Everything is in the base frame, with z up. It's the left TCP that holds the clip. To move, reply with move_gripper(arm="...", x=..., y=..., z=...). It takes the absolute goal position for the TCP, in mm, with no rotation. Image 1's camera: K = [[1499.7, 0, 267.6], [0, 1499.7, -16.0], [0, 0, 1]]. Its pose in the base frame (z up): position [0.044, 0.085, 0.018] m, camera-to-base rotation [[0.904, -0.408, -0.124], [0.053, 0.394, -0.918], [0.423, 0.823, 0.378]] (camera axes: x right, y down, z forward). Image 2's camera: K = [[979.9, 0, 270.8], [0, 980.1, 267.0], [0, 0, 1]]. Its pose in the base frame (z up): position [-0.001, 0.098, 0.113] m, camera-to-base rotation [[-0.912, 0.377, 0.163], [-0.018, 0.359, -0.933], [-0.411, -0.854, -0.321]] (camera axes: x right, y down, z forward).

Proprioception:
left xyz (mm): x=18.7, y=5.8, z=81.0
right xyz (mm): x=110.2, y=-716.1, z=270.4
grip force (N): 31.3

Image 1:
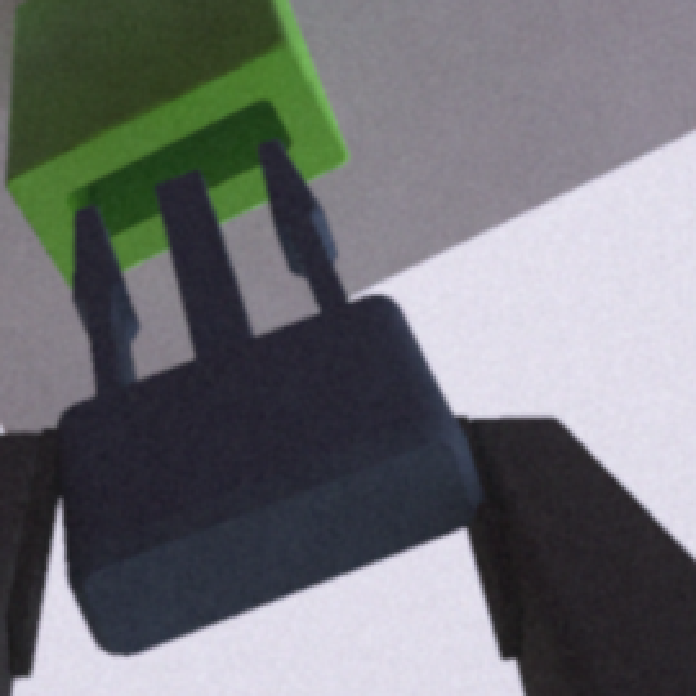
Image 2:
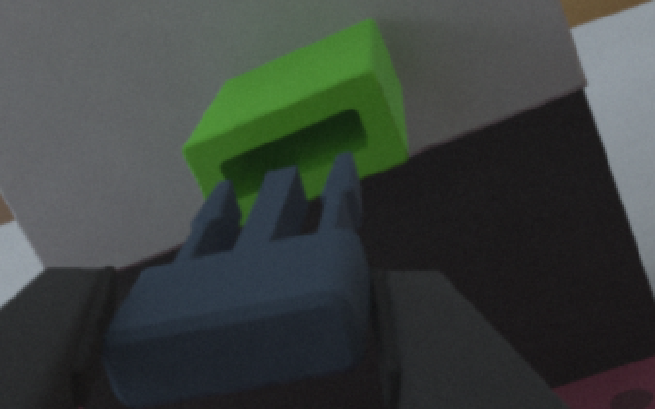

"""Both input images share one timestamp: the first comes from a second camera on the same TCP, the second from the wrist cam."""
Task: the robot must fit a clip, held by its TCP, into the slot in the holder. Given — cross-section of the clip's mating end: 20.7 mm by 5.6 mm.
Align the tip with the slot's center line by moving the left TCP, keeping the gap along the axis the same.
move_gripper(arm="left", x=18.0, y=5.9, z=82.7)
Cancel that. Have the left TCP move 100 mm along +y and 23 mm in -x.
move_gripper(arm="left", x=-4.3, y=105.8, z=81.0)
